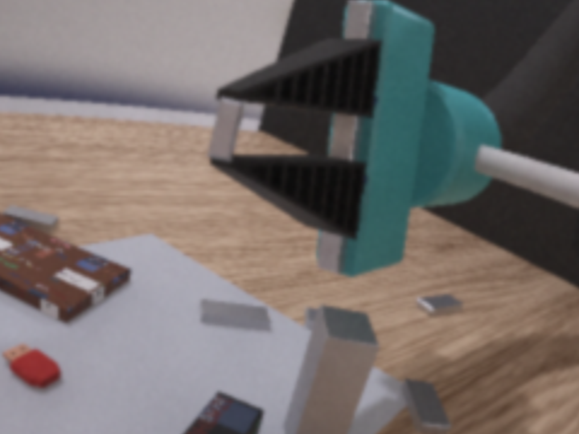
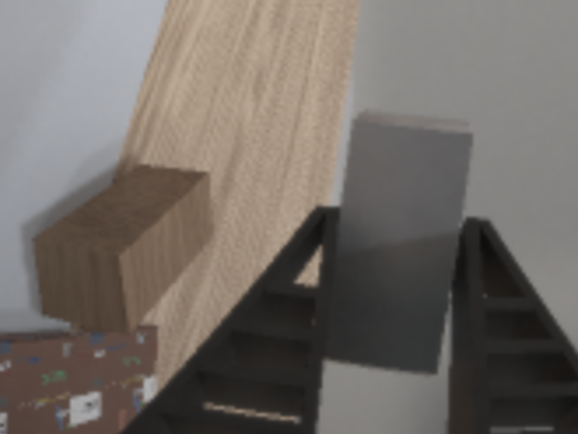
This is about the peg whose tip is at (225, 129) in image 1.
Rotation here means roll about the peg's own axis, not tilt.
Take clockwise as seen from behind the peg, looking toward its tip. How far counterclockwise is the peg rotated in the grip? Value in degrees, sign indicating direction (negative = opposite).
8
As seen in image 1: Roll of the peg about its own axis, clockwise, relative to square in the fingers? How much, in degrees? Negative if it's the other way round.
8
